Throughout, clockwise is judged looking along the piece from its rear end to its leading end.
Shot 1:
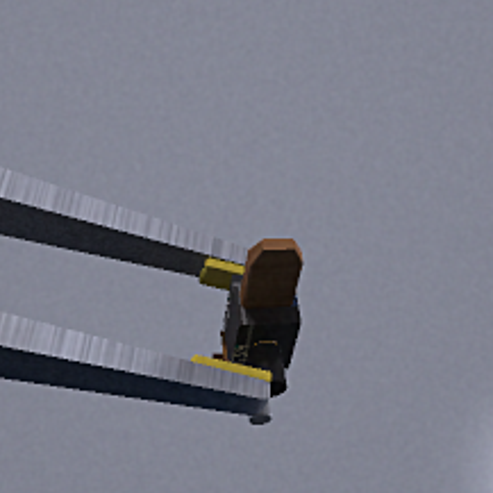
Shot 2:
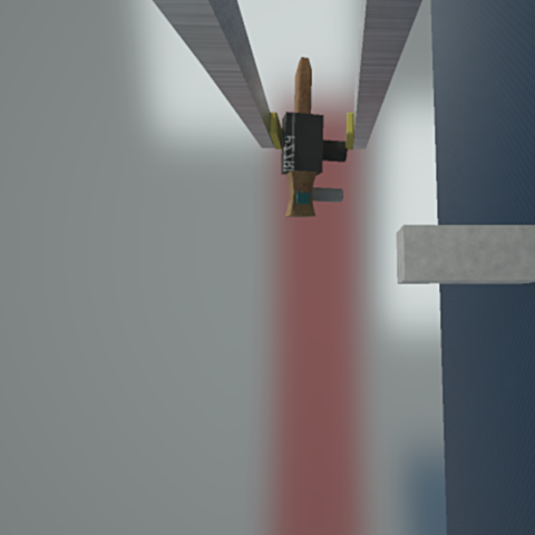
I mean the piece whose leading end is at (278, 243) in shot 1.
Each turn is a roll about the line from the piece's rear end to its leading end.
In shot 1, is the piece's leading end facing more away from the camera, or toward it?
toward
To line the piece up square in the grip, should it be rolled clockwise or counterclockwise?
counterclockwise
